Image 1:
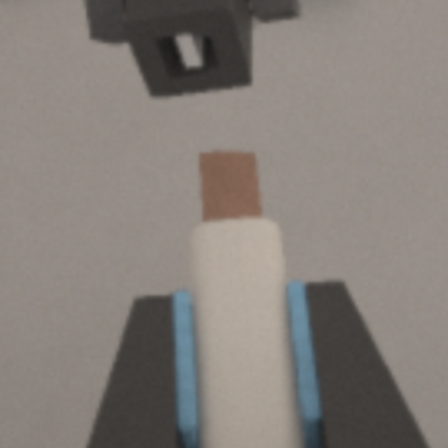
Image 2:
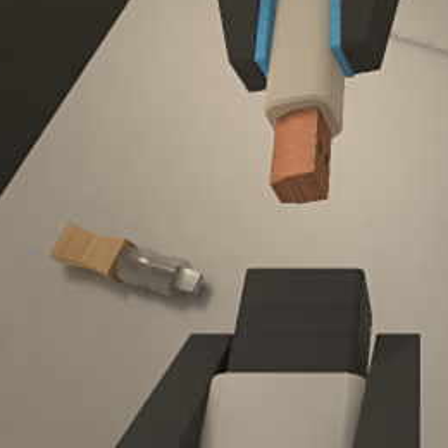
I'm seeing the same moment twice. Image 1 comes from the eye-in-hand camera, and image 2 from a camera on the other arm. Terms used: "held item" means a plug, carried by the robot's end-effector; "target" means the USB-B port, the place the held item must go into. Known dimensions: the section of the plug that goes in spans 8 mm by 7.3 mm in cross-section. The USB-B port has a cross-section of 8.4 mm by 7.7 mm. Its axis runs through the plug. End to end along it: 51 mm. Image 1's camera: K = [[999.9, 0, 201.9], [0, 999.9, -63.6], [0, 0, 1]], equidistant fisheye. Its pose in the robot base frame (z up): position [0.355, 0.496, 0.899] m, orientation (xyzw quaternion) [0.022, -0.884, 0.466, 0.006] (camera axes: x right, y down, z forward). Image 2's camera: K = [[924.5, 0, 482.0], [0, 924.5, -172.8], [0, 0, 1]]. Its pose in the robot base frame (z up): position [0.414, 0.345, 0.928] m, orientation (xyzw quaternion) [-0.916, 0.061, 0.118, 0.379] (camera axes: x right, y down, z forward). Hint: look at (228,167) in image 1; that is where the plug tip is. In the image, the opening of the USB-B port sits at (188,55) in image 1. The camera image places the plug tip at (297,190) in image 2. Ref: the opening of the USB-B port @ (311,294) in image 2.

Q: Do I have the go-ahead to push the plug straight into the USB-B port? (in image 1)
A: Not yet. Tilt the plug's back end 5° to the left, pivoting on its tip. Turn it 10° anticlockwise, as seen from its back end. Move the plug 6.1 mm to the left and 3.0 mm toward the viewer. Then push it straight in.
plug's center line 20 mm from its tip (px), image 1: (239,299)
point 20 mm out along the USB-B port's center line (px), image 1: (181,167)
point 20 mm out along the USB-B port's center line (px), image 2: (330,159)
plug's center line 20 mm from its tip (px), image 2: (306,81)
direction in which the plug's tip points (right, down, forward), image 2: [0.08, 0.62, -0.78]
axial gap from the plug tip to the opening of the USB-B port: 17.4 mm
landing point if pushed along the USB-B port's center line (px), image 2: (278,309)
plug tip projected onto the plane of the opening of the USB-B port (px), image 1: (230,71)
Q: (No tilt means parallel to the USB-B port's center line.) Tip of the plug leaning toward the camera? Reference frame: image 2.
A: Yes
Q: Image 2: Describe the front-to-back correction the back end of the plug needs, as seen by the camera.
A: Leaning toward the camera
